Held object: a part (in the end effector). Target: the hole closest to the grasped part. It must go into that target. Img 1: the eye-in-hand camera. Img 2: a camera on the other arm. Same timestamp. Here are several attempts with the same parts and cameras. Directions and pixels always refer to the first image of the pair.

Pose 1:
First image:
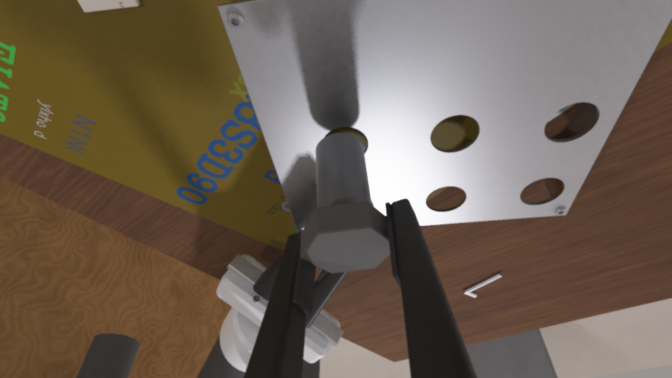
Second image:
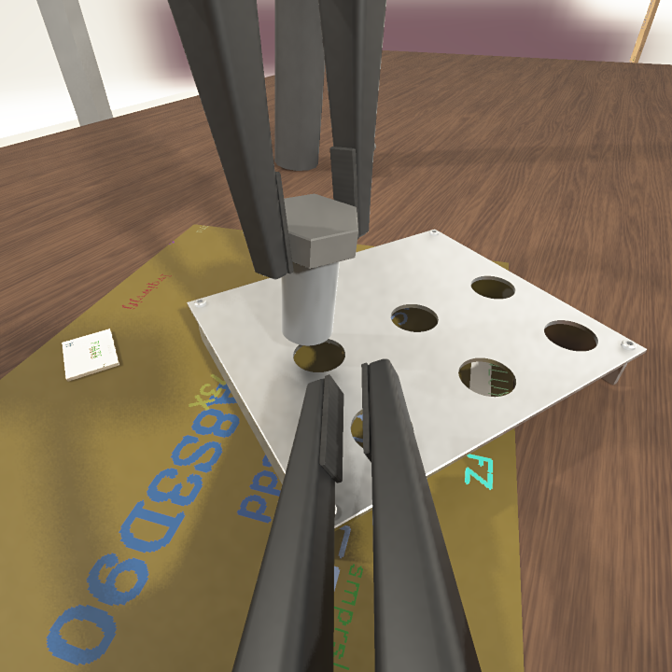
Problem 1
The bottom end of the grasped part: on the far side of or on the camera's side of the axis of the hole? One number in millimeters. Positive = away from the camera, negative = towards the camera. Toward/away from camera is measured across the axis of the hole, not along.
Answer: -6.4

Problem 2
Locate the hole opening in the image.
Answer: (345, 145)

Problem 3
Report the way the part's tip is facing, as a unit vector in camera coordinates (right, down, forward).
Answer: [-0.06, -0.78, 0.62]

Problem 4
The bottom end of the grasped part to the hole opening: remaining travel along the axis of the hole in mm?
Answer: 9.1 mm

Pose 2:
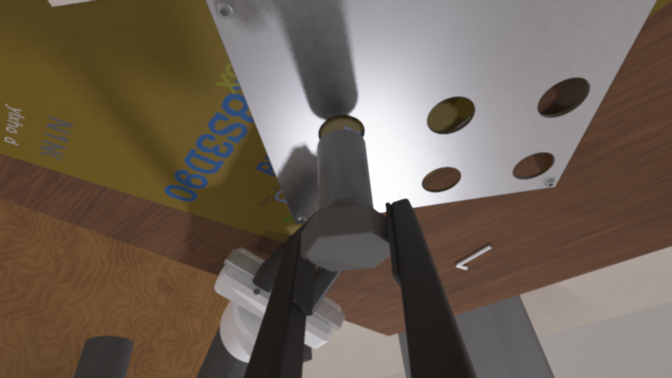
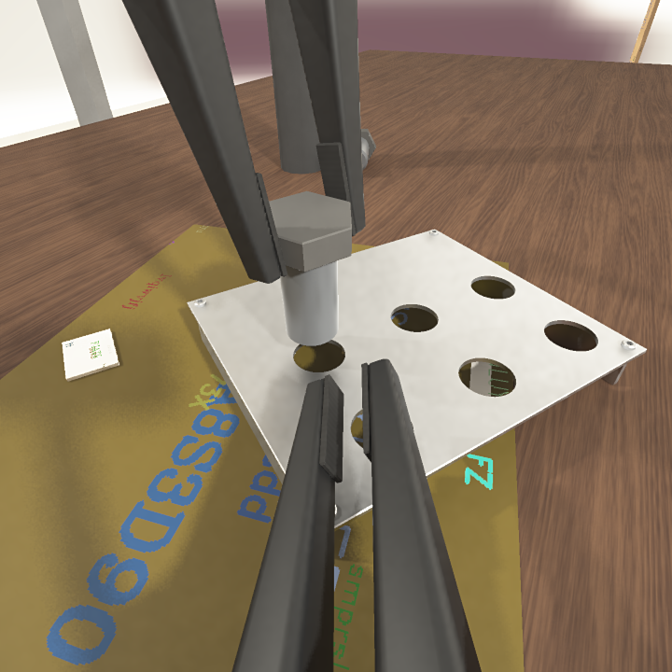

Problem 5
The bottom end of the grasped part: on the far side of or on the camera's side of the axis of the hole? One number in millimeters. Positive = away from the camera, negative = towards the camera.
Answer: -3.9

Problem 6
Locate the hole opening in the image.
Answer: (341, 133)

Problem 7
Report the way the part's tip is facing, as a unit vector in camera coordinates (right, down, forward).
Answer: [-0.05, -0.82, 0.57]

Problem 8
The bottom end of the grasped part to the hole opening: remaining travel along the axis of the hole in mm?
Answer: 10.9 mm

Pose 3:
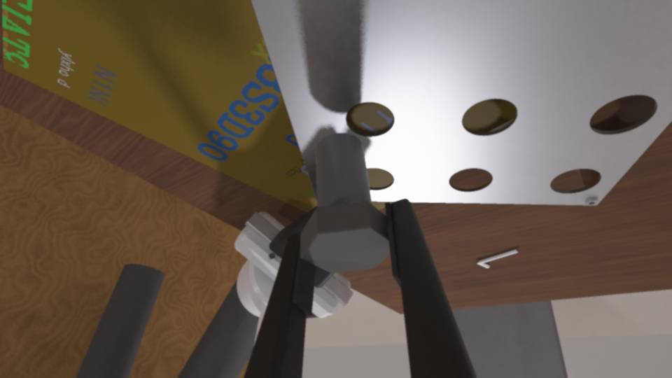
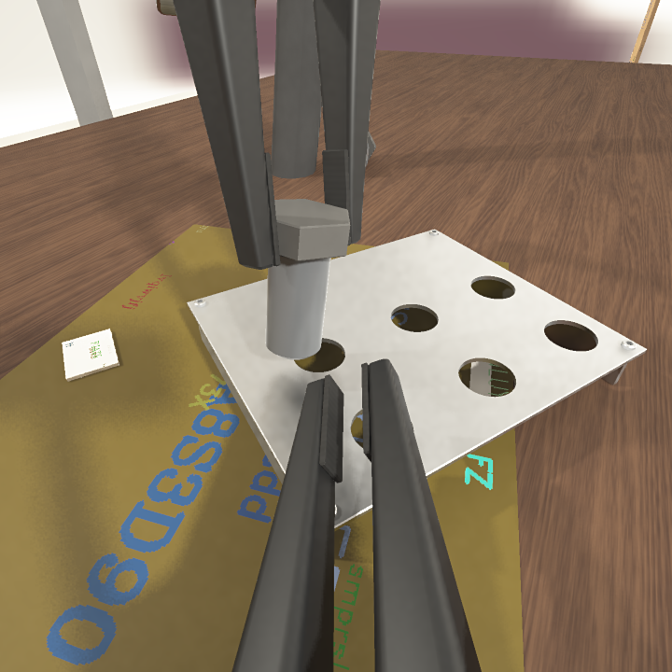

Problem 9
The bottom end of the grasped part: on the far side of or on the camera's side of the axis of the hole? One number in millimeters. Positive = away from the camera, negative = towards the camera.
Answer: 6.3

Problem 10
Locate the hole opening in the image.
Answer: (370, 120)

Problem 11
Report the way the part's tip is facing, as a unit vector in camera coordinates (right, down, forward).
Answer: [-0.06, -0.78, 0.62]

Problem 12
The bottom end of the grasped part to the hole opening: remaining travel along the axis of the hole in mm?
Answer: 13.2 mm
